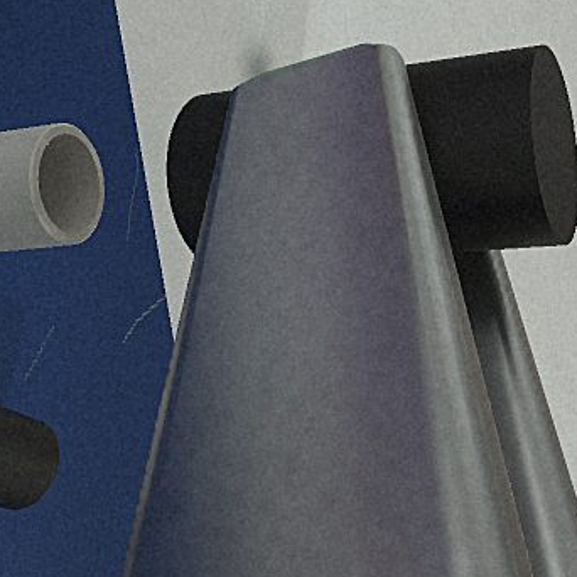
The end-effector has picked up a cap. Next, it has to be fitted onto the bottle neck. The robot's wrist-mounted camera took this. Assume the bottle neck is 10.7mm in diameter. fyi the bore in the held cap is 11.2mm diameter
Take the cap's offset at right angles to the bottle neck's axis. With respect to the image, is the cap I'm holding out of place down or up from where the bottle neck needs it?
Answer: down
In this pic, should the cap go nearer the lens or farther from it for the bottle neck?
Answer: Nearer
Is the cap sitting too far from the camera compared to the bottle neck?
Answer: Yes
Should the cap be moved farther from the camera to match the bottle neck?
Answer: No
